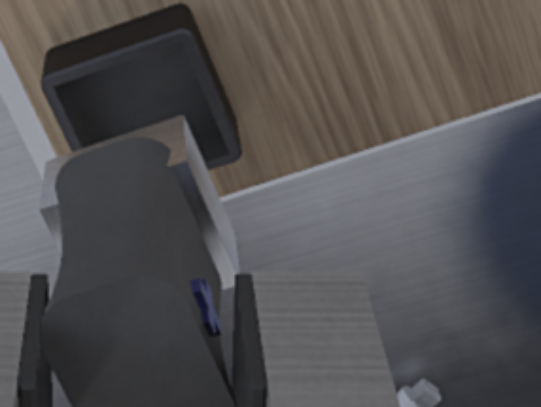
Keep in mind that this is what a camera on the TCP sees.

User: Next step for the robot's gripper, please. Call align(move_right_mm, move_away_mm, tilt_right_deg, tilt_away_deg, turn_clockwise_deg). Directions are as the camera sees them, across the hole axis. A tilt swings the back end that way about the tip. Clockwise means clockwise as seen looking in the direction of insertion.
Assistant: align(0.3, 0.0, 0, 0, 0)
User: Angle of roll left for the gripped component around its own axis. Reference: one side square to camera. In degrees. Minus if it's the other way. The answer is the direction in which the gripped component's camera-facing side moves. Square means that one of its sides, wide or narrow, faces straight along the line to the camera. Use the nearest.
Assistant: 21.1
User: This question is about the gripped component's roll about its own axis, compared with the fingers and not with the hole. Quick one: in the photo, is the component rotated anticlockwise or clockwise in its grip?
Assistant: It's rotated anticlockwise in its grip.
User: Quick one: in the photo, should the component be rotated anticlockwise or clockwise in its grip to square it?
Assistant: It should be rotated clockwise in its grip.
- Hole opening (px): [142, 120]
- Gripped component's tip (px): [140, 192]
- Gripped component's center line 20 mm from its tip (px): [141, 309]
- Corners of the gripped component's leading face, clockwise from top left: [50, 159], [180, 115], [229, 225], [103, 266]
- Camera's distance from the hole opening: 15.7 cm
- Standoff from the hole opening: 16 mm
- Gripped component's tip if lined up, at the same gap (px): [142, 193]
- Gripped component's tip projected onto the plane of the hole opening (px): [140, 120]
